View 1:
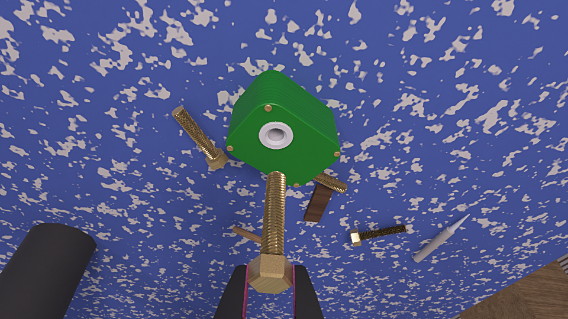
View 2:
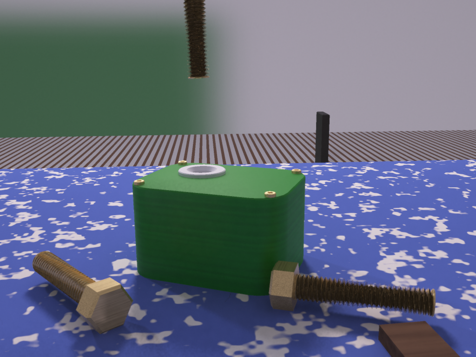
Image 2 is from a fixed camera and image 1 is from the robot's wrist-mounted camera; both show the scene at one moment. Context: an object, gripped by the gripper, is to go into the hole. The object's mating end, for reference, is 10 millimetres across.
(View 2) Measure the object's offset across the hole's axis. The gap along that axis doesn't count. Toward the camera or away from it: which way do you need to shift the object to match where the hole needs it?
Toward
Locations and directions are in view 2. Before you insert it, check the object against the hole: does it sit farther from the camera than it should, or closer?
Farther
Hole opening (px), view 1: (275, 136)
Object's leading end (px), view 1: (276, 177)
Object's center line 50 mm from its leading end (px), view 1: (270, 268)
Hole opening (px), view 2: (202, 169)
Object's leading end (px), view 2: (198, 78)
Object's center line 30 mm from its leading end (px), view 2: (194, 7)
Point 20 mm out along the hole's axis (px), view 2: (200, 125)
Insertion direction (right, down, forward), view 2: [0.01, 0.97, 0.24]
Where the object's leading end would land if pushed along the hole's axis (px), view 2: (200, 166)
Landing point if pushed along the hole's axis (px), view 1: (277, 128)
